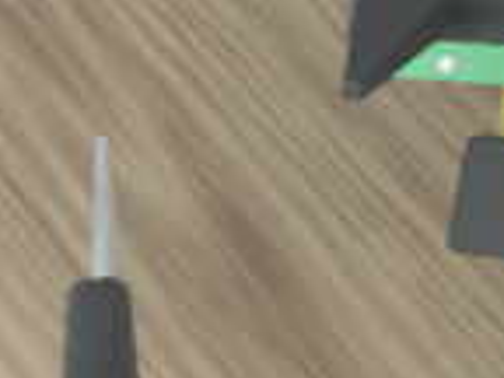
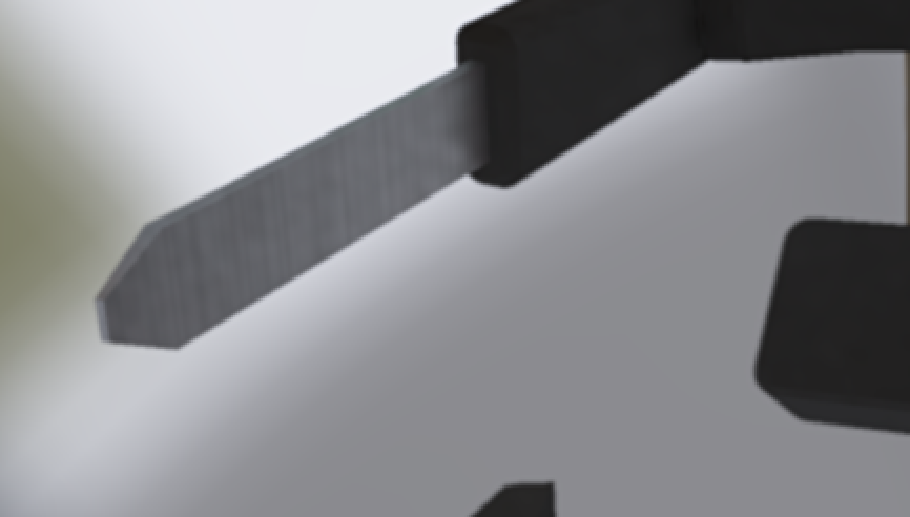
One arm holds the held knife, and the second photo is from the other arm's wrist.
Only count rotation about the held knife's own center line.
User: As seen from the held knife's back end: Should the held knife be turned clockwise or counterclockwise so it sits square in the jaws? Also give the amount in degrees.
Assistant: clockwise, 7 deg
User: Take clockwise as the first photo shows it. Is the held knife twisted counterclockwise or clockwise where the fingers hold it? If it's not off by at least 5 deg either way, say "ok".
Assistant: counterclockwise
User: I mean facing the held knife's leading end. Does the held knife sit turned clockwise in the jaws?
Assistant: yes
